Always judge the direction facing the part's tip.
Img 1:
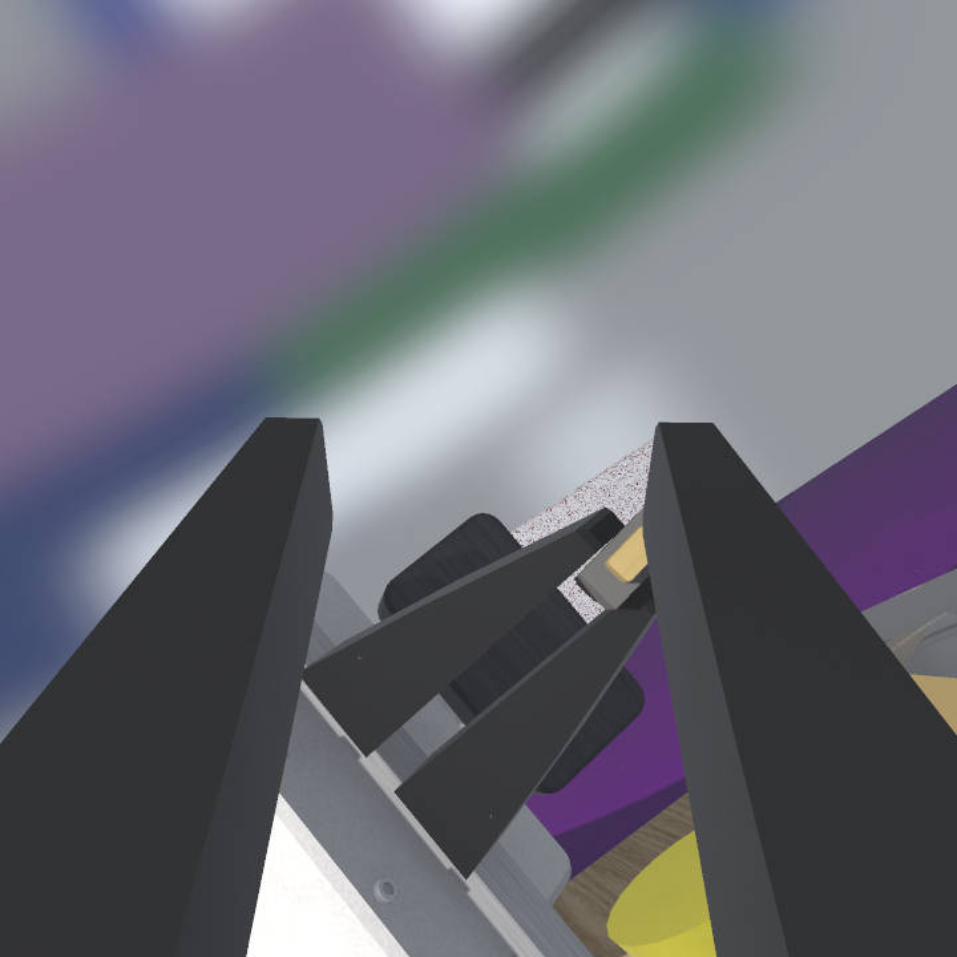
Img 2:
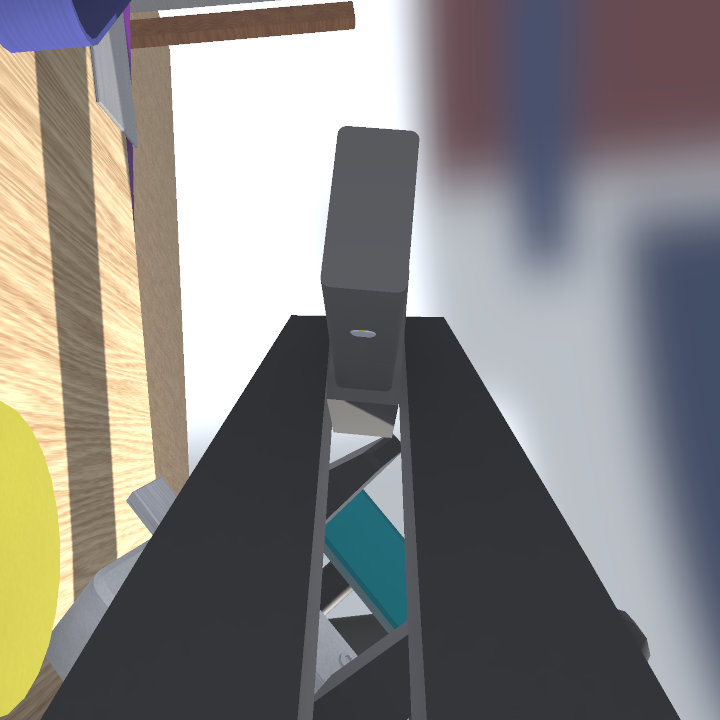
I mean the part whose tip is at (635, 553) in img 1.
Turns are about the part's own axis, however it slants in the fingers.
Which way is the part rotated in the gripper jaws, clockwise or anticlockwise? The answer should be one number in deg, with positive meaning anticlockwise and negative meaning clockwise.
4.5
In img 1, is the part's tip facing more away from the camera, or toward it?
Toward
